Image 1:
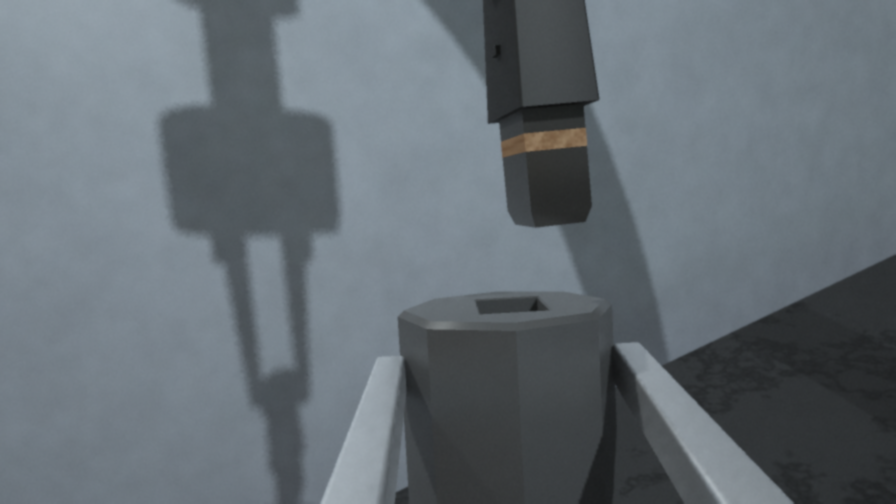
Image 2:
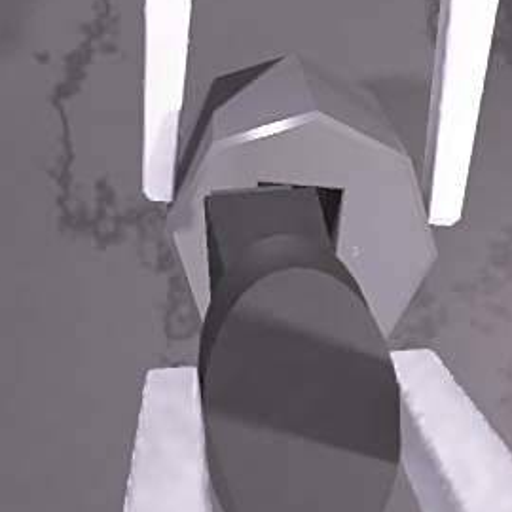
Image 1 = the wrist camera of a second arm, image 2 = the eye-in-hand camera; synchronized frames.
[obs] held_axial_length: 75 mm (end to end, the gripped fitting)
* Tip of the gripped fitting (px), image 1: [548, 223]
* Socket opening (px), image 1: [510, 304]
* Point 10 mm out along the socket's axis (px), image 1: [508, 264]
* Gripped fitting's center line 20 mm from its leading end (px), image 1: [540, 138]
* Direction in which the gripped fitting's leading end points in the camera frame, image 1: [0.10, 0.99, 0.10]
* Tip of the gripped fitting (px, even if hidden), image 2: [252, 240]
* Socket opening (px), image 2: [293, 244]
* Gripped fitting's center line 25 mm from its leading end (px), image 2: [265, 287]
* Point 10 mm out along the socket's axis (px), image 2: [297, 261]
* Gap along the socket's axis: 20 mm
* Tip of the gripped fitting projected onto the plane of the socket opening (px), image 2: [249, 207]
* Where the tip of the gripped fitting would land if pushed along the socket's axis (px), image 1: [552, 306]
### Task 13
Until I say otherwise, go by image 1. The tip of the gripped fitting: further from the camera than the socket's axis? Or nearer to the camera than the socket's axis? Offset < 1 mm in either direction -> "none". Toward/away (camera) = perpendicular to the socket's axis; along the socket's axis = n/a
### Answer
Nearer
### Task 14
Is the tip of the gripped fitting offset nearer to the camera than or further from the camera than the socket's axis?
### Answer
Nearer
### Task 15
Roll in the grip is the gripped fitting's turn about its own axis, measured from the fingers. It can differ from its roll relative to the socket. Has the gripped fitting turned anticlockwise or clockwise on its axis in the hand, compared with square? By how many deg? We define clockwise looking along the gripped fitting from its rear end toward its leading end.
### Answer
0 degrees
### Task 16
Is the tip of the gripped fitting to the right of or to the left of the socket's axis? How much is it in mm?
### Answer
10 mm right
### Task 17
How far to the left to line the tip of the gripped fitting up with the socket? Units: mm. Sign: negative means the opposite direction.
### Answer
10
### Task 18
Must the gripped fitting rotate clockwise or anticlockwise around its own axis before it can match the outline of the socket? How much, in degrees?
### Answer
9 degrees clockwise
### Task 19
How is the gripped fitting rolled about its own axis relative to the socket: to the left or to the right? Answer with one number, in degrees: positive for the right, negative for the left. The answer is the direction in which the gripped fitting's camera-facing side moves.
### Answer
9
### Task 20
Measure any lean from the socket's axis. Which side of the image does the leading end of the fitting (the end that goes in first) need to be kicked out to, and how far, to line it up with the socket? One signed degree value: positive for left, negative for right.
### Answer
3°
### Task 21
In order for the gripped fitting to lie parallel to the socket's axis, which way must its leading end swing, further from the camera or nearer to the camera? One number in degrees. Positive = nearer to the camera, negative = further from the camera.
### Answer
2
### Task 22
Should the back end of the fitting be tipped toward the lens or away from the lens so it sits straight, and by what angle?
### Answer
Away from the lens, 2°
